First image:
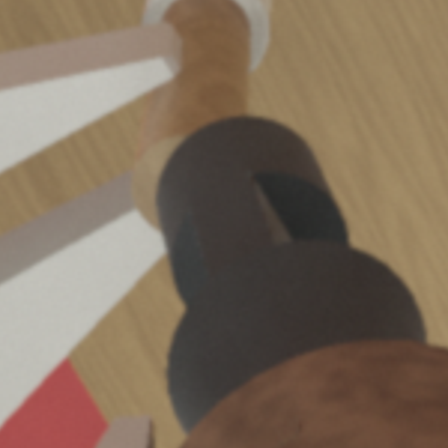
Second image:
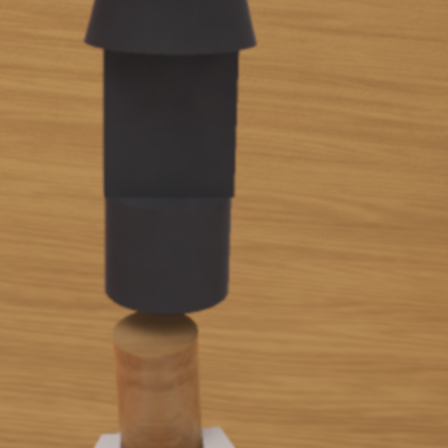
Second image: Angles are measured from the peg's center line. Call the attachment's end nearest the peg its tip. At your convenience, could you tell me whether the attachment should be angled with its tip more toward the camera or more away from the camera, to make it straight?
Away
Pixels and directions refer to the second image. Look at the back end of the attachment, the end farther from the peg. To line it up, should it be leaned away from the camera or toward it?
Toward it
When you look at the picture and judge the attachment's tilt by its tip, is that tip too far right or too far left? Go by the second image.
The tip is too far left.
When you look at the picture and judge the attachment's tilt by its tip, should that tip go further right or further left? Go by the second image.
The tip should go further right.
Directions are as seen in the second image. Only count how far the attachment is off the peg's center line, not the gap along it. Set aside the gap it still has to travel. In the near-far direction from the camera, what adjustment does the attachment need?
Move it nearer the camera.
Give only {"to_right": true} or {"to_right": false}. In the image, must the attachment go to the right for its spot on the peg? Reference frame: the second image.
{"to_right": false}
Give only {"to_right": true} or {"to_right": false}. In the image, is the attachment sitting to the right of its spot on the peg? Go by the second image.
{"to_right": true}
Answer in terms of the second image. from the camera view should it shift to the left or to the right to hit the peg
to the left
